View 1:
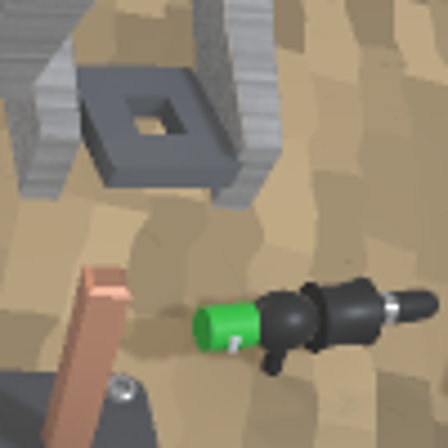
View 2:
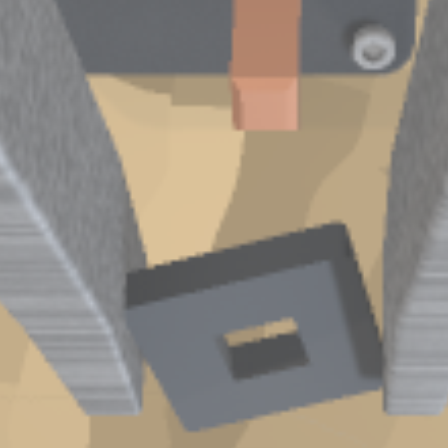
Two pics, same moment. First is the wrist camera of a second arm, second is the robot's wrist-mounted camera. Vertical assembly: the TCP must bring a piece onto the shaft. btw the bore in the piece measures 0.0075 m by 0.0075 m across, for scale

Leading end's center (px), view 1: [145, 136]
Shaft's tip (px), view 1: [107, 276]
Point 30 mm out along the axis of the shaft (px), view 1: [145, 117]
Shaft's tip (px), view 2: [264, 111]
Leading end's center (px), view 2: [258, 314]
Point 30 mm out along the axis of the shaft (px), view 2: [256, 318]
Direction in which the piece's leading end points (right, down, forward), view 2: [-0.13, -0.87, 0.48]
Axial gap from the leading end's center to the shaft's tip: 27.9 mm
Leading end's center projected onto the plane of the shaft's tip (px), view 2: [265, 123]
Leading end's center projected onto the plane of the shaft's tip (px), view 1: [109, 283]
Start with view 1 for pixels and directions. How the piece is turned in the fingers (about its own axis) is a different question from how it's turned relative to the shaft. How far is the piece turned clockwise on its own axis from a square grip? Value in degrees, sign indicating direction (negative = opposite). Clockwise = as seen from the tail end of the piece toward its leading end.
-12.0
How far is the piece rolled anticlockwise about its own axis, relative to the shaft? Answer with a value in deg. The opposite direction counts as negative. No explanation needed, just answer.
+12.5
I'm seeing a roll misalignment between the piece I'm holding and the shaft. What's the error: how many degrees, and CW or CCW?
12.5° CCW
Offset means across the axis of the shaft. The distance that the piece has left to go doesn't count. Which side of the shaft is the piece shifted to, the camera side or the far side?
The camera side, 1.5 mm.
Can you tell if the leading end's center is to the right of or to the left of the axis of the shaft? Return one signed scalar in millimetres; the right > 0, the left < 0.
+0.5
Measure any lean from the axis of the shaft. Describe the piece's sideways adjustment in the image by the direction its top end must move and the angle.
Left, 9.2°
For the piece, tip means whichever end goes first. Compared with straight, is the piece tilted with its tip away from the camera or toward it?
It's tilted with its tip away from the camera.
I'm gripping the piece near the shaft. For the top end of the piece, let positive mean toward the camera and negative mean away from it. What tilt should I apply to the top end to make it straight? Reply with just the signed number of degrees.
-4.5
